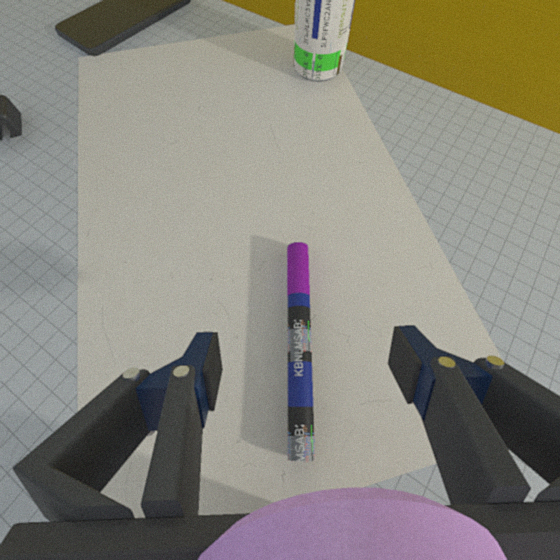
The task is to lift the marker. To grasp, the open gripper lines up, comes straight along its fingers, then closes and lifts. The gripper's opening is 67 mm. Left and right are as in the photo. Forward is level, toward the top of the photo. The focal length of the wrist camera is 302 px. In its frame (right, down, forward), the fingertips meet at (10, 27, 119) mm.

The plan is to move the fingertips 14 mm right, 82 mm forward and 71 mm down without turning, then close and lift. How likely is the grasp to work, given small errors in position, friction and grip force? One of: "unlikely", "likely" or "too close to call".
too close to call

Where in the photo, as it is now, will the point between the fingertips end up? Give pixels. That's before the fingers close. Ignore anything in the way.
(313, 252)

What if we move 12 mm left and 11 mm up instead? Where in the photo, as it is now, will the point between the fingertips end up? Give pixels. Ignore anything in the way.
(275, 342)

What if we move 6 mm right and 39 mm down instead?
(311, 362)

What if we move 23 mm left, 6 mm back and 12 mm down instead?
(248, 368)
